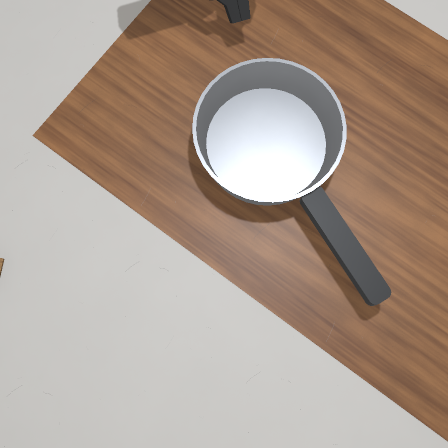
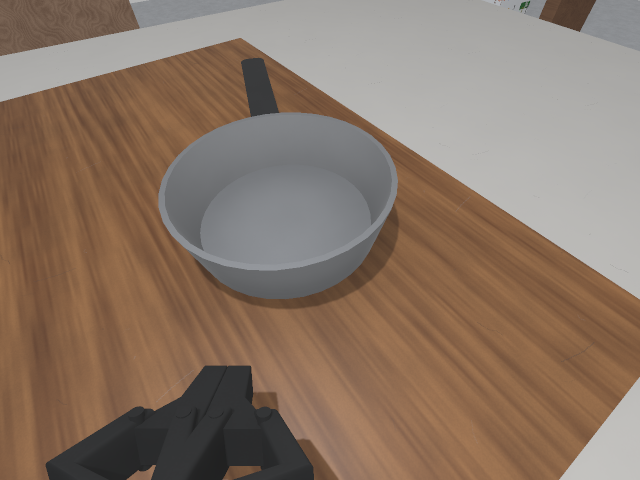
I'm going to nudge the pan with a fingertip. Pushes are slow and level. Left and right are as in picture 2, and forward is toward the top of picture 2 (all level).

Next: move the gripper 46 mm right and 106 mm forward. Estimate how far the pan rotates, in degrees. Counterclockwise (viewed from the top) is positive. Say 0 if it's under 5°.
24

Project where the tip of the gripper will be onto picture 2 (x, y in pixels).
(335, 197)

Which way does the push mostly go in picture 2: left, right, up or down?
up

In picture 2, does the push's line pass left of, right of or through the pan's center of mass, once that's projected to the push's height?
Right of it

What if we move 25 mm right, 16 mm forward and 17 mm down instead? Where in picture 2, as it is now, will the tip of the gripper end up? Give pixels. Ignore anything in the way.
(297, 354)

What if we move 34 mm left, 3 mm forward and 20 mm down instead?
(167, 387)

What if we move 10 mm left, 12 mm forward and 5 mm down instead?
(214, 354)

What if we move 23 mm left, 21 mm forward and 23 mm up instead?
(166, 307)
